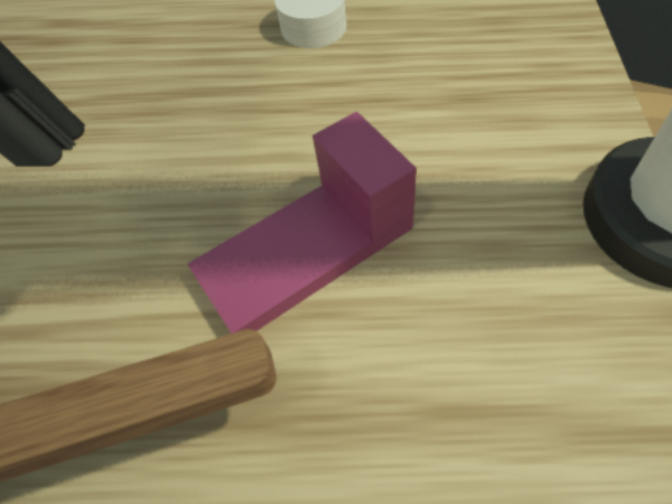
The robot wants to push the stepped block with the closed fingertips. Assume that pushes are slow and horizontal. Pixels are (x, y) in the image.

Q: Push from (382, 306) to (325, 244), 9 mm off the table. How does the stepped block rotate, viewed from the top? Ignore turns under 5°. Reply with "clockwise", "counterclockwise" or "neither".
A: clockwise
